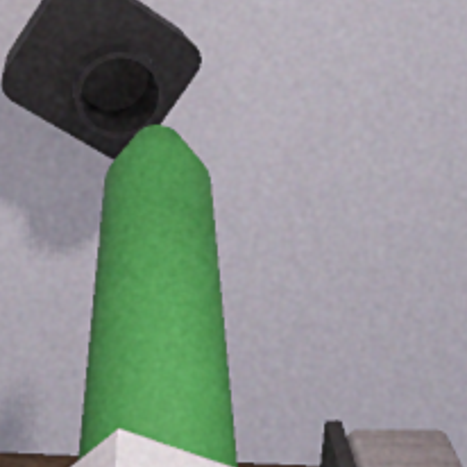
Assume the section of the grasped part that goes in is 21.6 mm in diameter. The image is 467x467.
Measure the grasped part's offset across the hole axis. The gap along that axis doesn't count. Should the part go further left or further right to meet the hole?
left
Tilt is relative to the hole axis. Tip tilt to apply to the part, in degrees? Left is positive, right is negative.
+14°
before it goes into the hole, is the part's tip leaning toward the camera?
yes
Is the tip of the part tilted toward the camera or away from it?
toward
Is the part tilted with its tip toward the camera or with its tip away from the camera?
It's tilted 14° with its tip toward the camera.
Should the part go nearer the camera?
No
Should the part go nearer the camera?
No
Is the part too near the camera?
Yes
